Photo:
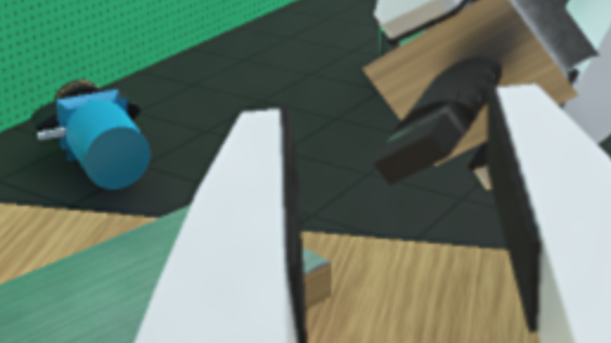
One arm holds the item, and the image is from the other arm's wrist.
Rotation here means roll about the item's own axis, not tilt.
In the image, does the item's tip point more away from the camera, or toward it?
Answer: Toward
